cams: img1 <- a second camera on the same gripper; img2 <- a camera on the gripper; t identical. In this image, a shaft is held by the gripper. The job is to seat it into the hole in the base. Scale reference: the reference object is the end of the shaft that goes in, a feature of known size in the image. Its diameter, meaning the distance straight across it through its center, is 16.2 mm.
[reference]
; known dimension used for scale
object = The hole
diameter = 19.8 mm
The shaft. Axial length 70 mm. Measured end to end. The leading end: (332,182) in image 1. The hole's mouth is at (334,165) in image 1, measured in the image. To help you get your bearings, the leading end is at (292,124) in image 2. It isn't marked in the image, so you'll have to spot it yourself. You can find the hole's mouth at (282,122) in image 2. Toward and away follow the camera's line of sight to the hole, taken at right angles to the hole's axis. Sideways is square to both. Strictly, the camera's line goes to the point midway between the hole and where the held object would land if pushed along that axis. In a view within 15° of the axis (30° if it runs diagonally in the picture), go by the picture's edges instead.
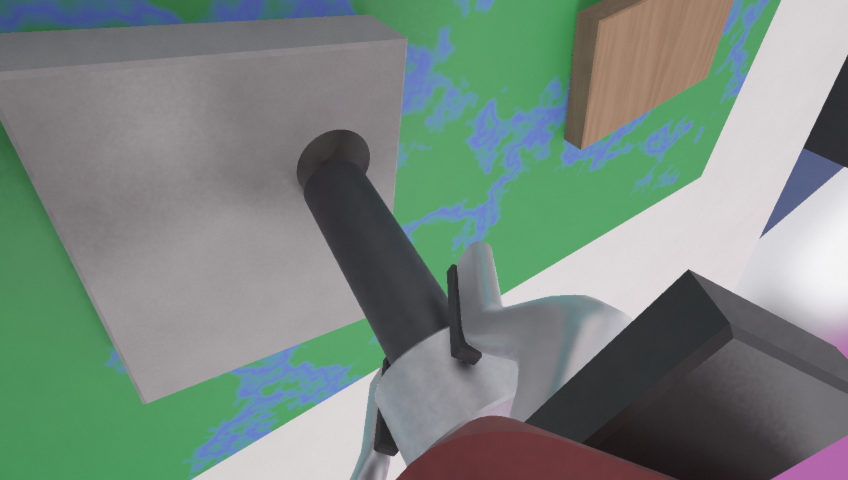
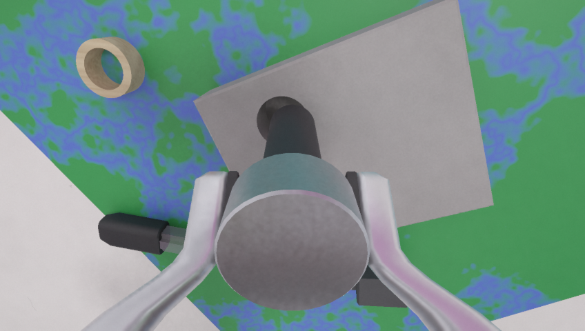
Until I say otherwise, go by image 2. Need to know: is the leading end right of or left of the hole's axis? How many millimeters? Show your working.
Leading end at (292,124), hole at (282,122)
Gap along the axis ≈ 1.8 mm
Pushed straight in, it lands at (293,123)
Its miss has a component of 9.6 px right
Scale that way ≈ 2.71 px/mm
Offset = 9.6 / 2.71 = 3.5 mm
Final answer: Right, 3.5 mm

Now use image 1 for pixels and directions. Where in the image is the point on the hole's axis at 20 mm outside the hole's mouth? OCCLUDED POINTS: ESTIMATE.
(372,209)

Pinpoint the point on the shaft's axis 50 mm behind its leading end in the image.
(427,342)

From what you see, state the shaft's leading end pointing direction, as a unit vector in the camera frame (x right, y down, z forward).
[-0.47, -0.68, 0.56]

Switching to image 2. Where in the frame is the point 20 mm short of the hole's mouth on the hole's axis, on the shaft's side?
(273,142)

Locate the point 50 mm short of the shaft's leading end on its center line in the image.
(292,197)

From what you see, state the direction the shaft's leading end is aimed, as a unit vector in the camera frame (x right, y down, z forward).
[0.00, -0.44, 0.90]

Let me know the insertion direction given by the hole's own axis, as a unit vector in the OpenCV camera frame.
[0.12, -0.43, 0.89]

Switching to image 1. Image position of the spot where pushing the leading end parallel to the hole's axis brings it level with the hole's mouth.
(329,179)
